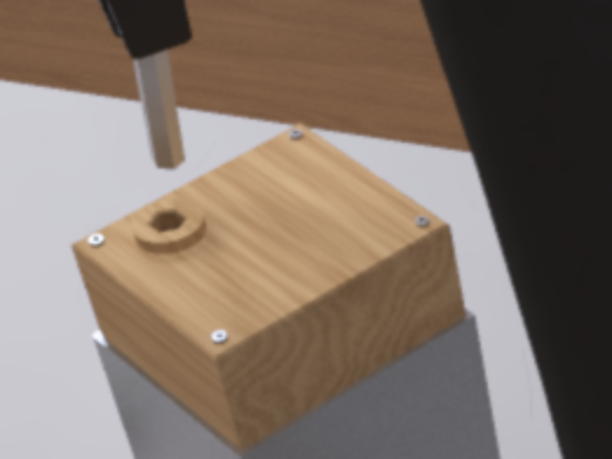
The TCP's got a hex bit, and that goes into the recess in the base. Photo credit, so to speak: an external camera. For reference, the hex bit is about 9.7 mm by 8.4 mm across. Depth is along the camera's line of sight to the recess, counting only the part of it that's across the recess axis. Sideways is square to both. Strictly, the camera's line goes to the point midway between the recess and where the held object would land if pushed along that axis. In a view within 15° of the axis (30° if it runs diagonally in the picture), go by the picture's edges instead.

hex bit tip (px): (168, 160)
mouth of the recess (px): (167, 220)
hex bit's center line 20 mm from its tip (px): (159, 107)
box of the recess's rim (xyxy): [149, 209, 184, 231]
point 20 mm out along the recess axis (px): (150, 162)
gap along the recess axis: 0.8 cm
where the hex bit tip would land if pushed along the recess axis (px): (175, 184)
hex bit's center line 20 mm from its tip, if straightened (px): (151, 101)

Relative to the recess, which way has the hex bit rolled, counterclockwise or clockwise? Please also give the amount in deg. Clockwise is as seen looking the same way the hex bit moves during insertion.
15° clockwise

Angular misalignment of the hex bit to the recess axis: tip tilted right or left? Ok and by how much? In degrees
4° left

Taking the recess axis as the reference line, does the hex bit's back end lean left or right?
right

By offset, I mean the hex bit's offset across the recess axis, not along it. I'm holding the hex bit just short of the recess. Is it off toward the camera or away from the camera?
It's off away from the camera.

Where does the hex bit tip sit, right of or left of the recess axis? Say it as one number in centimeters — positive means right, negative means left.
0.5

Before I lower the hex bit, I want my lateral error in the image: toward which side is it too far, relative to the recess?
The right.

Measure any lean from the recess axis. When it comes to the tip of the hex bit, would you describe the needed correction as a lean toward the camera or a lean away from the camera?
Toward

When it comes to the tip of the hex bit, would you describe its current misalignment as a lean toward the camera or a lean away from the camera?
Away
